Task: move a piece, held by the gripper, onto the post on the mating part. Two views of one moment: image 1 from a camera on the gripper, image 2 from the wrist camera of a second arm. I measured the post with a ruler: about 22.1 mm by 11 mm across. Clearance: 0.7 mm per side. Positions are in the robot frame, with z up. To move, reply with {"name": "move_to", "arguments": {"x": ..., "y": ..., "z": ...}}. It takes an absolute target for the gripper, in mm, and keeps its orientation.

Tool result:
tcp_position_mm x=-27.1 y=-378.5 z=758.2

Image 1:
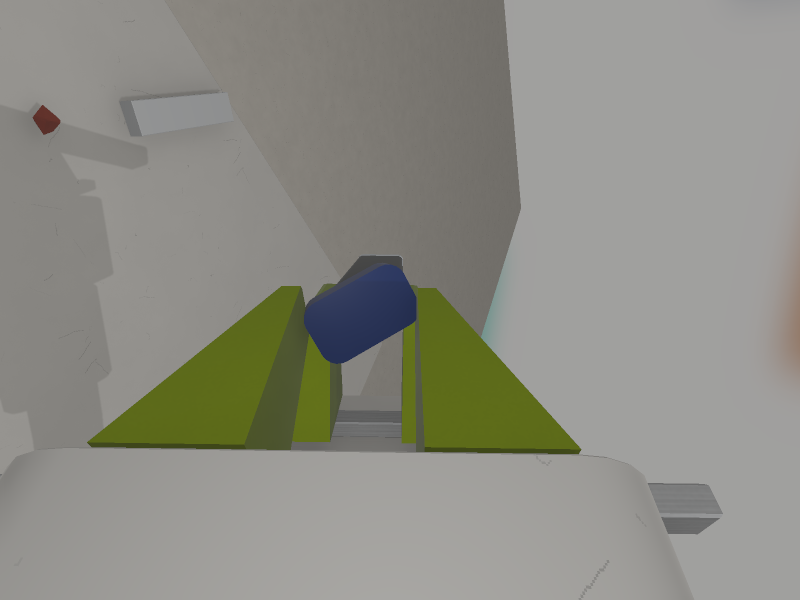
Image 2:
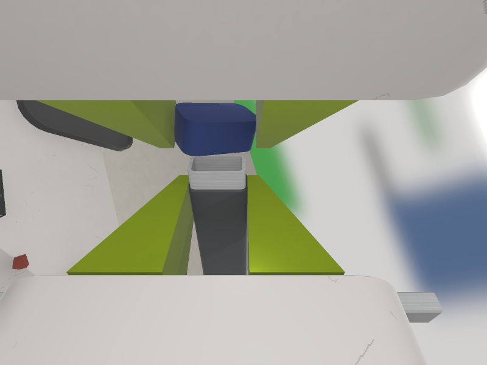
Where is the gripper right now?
x=-27.1 y=-378.5 z=758.2
